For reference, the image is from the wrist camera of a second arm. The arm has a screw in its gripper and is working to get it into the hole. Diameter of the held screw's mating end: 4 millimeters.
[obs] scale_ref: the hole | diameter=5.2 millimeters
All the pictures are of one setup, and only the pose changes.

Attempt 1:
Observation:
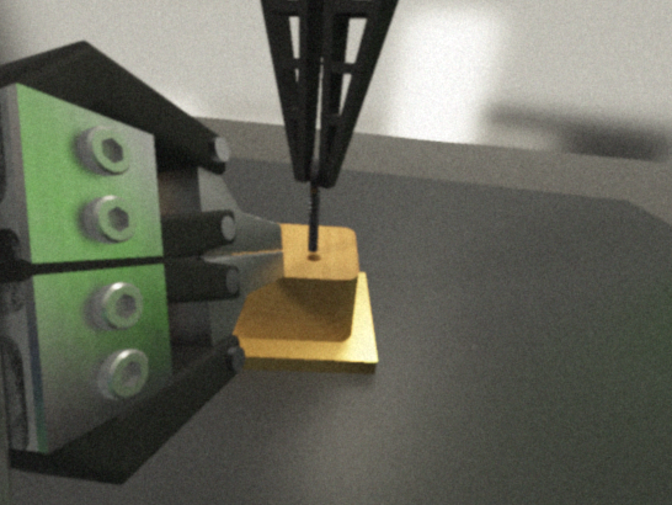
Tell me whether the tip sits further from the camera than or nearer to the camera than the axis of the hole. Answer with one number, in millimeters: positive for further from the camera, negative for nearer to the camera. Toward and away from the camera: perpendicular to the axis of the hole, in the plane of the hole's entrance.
3.8

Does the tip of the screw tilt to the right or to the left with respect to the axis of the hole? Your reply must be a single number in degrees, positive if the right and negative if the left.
0.0

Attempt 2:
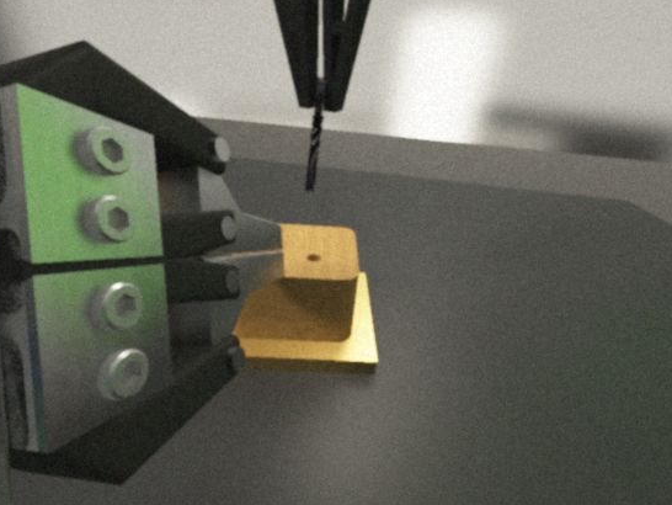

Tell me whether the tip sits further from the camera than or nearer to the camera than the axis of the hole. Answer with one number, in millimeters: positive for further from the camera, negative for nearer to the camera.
2.2

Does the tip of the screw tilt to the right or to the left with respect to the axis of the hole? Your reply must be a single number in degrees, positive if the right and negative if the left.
-5.3

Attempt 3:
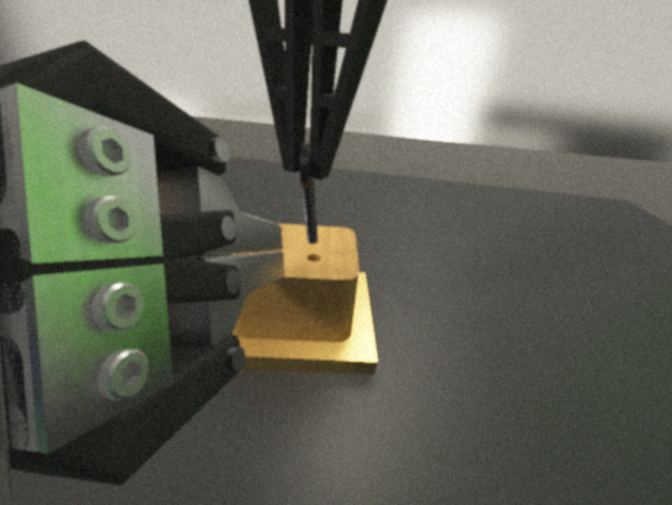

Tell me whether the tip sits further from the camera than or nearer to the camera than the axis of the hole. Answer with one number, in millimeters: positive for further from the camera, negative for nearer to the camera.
-1.1

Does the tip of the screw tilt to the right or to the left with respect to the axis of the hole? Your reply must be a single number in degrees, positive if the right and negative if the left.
5.1

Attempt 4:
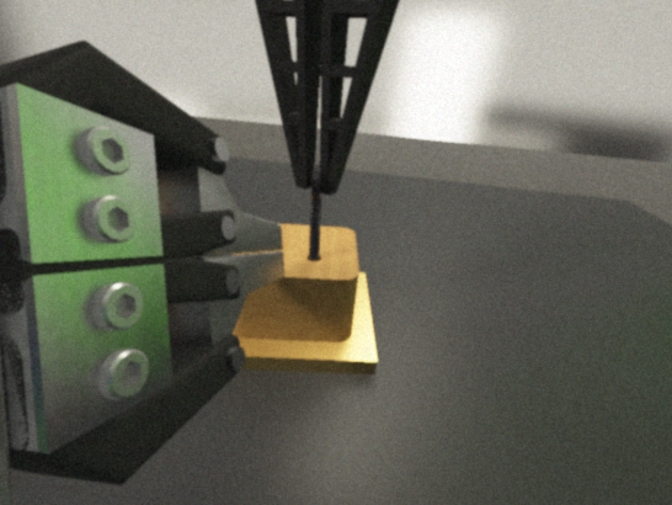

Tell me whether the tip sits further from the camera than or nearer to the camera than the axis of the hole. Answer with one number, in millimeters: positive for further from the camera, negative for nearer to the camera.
0.0

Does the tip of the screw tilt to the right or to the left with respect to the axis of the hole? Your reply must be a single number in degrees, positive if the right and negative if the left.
0.0

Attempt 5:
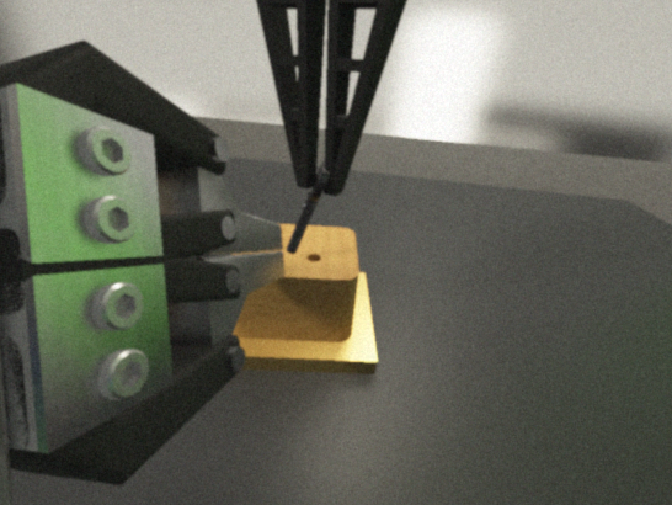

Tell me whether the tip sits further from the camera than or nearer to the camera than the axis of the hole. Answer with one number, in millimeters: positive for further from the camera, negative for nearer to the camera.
-0.9

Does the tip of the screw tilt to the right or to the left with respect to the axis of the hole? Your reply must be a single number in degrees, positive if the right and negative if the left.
-18.6

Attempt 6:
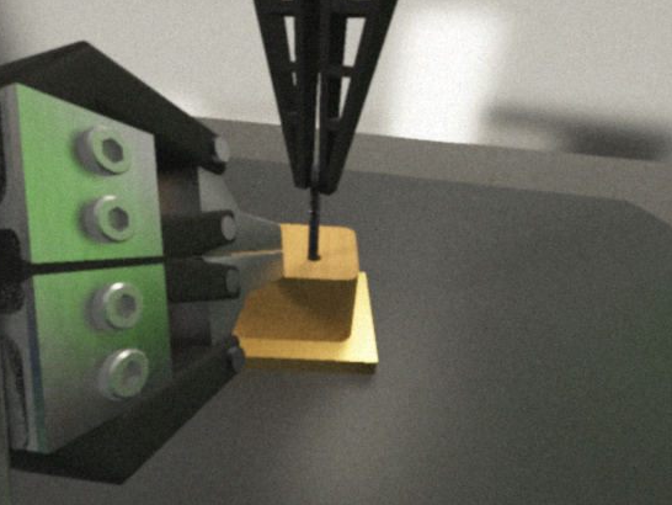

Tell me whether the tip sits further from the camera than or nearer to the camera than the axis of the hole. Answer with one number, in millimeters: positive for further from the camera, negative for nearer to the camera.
-0.2

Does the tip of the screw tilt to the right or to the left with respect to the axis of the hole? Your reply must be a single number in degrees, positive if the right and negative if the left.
-0.1

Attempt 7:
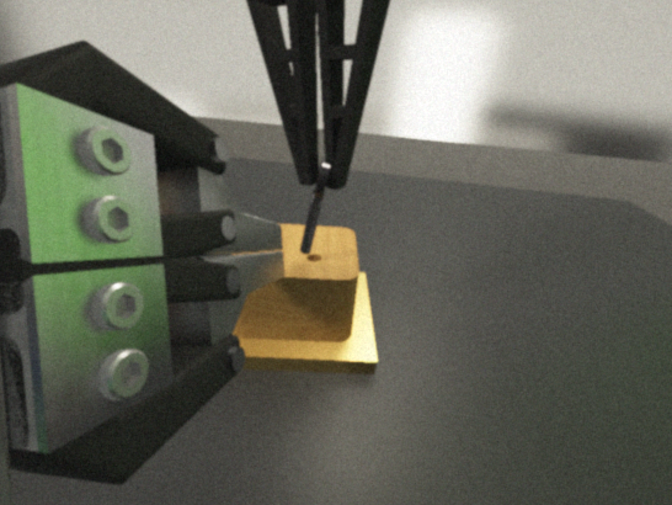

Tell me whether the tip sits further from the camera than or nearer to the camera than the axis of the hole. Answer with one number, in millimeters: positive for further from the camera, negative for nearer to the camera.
-2.7

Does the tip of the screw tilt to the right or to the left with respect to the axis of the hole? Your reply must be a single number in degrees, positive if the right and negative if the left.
-9.8
